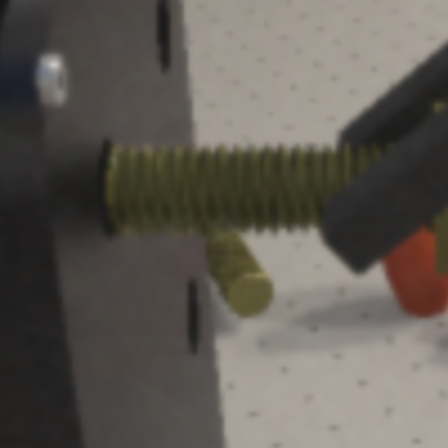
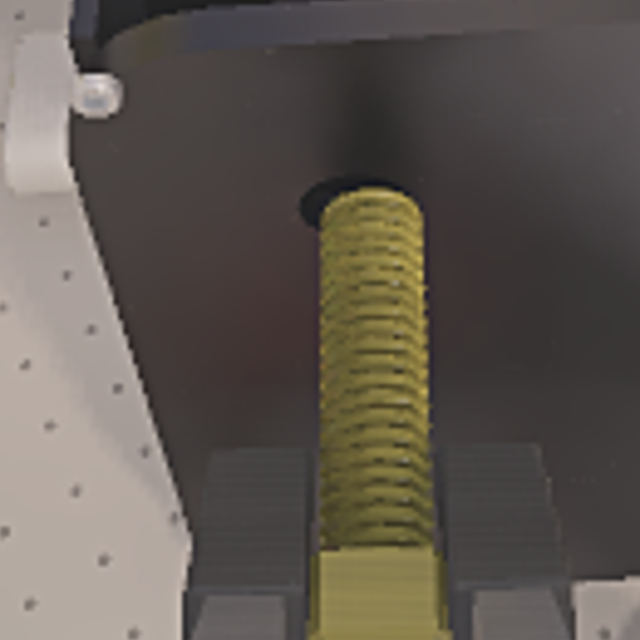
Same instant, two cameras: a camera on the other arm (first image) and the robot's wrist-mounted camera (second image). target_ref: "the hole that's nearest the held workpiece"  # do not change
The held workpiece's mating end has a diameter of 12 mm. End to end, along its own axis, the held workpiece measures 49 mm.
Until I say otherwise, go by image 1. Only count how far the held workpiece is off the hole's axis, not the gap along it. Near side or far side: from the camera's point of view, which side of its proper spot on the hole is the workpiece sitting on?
Far side
